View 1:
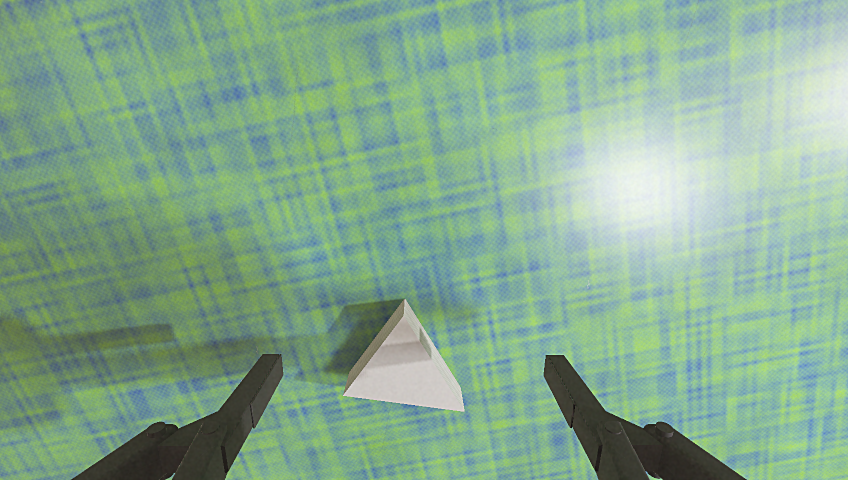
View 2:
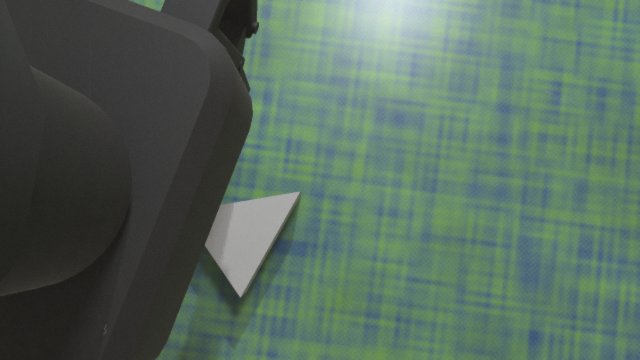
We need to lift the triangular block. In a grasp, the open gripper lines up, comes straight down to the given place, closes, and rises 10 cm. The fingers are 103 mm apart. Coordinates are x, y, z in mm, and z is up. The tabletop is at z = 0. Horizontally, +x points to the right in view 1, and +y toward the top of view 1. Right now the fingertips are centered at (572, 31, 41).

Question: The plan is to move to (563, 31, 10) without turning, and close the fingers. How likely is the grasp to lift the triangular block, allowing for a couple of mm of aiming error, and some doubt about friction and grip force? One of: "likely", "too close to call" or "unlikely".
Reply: too close to call

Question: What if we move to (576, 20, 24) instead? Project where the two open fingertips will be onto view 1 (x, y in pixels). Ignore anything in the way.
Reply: (306, 363) and (539, 364)

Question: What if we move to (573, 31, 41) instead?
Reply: (286, 364) and (547, 365)

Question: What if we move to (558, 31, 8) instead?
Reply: (276, 323) and (494, 325)
